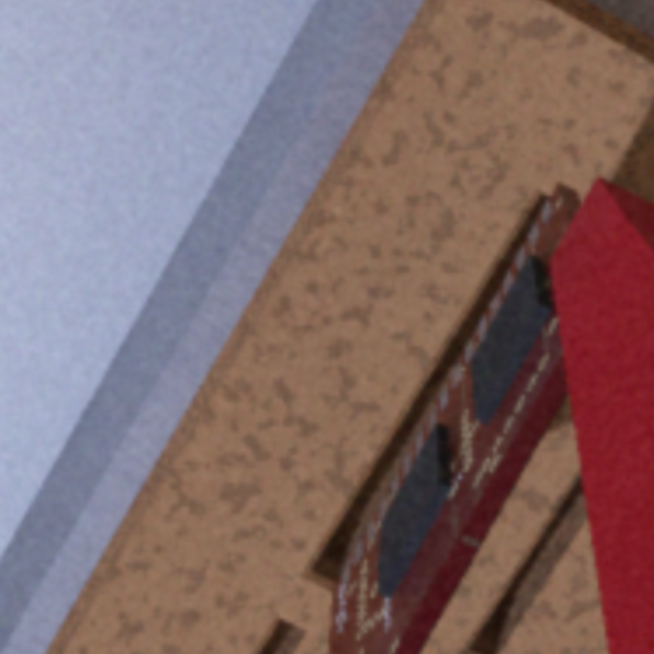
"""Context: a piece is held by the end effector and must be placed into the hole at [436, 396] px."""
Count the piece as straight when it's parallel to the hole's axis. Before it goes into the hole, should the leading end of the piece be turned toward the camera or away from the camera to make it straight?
toward
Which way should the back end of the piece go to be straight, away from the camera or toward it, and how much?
Away from the camera, 3 degrees.
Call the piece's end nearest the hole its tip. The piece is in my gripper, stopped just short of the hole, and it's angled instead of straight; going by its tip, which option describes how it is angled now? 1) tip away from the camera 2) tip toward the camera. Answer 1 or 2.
1
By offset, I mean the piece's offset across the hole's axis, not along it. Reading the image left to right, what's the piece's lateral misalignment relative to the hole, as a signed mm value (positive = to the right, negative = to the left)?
+1.2 mm
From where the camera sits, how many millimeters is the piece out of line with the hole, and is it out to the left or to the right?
1.2 mm, to the right
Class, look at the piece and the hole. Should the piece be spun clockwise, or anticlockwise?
clockwise
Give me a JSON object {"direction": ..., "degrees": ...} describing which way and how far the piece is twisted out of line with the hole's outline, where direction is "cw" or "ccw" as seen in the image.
{"direction": "ccw", "degrees": 2}
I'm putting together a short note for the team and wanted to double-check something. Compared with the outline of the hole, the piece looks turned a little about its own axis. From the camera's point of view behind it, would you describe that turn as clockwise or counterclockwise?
Counterclockwise
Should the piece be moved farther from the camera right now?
Yes
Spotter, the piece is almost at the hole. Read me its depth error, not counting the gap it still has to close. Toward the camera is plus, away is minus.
+4.7 mm
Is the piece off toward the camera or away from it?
toward
